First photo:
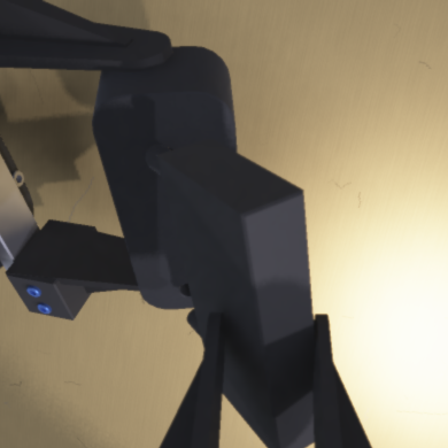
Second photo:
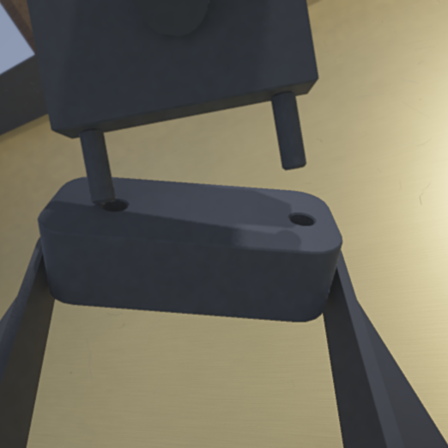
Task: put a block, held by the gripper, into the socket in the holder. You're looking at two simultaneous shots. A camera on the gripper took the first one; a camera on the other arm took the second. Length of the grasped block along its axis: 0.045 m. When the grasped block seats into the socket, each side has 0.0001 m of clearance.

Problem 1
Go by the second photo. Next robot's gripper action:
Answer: Tilt the block's back end 14 degrees right and 28 degrees towards the camera, pivoting on its leading end. Shift the block 2.6 mm right. Then push it straight in.

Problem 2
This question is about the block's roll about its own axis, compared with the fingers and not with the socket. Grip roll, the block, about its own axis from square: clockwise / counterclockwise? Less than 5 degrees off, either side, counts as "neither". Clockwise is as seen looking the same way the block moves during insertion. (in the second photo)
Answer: counterclockwise

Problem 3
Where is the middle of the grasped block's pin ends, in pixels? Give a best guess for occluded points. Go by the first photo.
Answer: (177, 243)

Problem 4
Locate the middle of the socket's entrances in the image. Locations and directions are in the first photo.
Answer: (179, 233)

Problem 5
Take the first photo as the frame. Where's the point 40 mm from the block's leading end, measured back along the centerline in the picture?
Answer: (275, 334)

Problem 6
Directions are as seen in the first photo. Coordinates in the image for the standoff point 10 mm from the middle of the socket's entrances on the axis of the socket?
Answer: (179, 264)

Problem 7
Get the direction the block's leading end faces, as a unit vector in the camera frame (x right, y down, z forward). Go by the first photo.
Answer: [-0.55, -0.46, 0.69]

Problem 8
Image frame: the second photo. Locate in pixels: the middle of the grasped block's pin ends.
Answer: (197, 186)

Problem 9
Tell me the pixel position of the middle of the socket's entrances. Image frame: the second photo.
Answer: (208, 212)

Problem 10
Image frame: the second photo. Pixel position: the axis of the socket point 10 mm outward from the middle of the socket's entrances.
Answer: (211, 169)

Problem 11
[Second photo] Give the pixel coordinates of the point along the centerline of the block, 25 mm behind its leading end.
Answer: (177, 67)

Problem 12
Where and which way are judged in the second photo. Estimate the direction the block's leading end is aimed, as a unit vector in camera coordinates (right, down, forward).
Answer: [0.17, 0.98, 0.04]

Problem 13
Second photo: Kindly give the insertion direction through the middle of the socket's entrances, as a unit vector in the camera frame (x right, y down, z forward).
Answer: [-0.06, 0.86, 0.51]

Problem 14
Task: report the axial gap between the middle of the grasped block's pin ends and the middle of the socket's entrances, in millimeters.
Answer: 6.0 mm

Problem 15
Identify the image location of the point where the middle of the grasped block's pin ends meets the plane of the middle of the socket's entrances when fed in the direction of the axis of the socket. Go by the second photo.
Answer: (196, 211)

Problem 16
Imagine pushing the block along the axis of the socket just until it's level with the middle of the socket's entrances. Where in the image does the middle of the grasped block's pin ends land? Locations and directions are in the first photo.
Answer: (178, 225)
